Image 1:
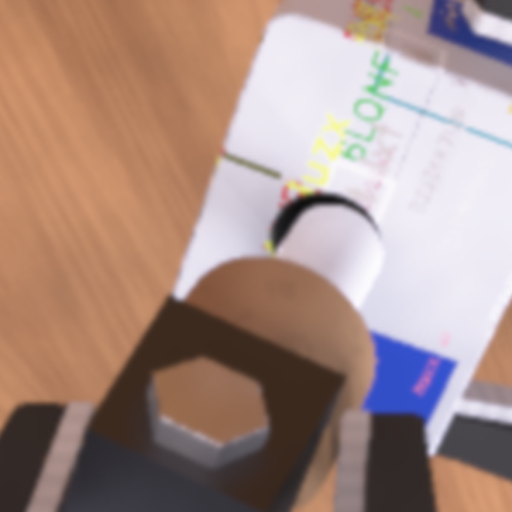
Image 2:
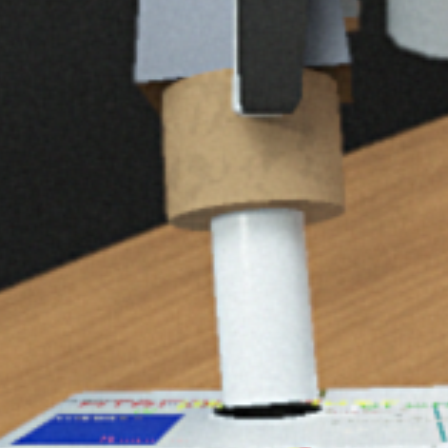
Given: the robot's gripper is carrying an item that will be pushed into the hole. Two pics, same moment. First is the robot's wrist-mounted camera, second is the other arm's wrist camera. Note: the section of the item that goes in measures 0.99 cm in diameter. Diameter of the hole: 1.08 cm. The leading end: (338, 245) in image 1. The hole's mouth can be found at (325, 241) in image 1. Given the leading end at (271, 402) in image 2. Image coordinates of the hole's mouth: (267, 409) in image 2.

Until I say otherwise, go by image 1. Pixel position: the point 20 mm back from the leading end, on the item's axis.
(276, 346)
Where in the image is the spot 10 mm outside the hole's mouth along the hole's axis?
(312, 289)
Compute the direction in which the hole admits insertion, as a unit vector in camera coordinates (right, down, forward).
[0.04, -0.40, 0.92]
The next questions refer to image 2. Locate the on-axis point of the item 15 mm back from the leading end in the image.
(260, 261)
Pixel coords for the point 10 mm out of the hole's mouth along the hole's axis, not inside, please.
(264, 316)
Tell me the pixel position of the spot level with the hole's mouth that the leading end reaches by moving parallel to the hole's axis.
(271, 411)
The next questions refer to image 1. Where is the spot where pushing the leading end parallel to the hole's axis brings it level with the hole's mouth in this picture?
(339, 241)
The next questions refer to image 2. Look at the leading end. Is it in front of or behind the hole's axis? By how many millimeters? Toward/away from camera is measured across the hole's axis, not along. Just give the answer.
In front, 1.4 mm
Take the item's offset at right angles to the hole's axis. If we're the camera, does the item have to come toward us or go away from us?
away from us
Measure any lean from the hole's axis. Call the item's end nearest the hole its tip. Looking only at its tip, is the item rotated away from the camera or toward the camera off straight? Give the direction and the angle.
Toward the camera, 9.5°
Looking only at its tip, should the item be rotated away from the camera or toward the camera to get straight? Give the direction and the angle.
Away from the camera, 9.5°
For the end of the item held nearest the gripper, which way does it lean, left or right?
left
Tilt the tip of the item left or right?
Left
